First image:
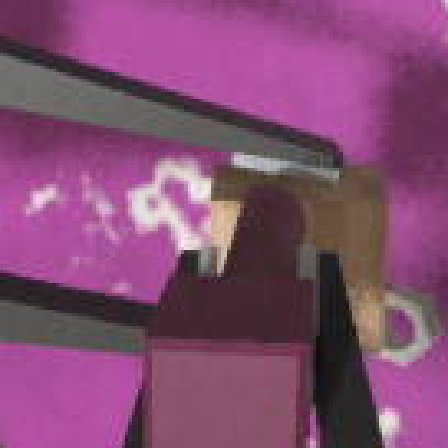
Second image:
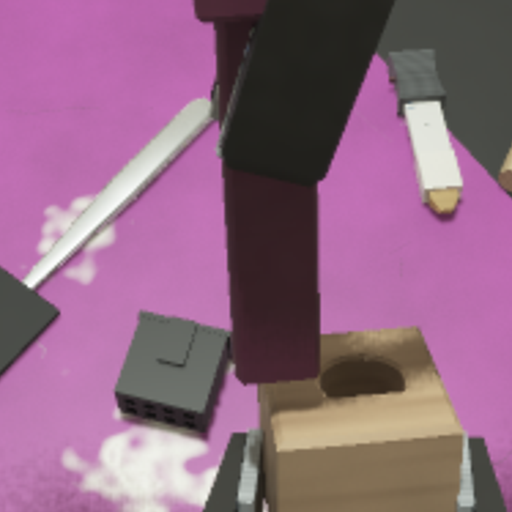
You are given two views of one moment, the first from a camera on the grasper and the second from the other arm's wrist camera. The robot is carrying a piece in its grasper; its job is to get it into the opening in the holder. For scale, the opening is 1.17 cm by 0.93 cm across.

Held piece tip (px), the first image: (267, 222)
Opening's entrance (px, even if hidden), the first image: (296, 288)
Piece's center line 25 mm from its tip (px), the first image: (256, 274)
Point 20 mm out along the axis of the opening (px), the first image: (299, 336)
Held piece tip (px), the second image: (277, 367)
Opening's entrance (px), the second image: (362, 378)
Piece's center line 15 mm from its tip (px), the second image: (273, 268)
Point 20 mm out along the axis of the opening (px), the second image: (365, 248)
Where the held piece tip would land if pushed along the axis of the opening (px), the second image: (277, 405)
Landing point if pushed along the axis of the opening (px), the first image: (267, 211)

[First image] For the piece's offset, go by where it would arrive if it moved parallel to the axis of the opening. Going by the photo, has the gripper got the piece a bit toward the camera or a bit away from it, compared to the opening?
A bit toward the camera, 12.3 mm.

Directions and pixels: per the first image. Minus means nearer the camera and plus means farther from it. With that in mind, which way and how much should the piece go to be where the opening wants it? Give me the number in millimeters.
+12.3 mm

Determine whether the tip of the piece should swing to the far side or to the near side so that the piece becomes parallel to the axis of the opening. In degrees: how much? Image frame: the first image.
1 deg to the near side

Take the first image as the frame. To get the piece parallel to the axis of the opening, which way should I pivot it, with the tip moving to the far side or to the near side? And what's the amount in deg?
1 deg to the near side

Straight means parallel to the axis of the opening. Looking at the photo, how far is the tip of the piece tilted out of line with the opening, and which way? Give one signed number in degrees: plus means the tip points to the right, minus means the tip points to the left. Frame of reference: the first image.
3°

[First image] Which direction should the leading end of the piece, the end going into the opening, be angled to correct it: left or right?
left

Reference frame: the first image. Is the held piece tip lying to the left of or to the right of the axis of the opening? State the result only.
Left

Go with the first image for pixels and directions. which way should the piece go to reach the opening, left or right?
right

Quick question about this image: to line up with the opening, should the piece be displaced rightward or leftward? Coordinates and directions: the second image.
It should be displaced rightward.
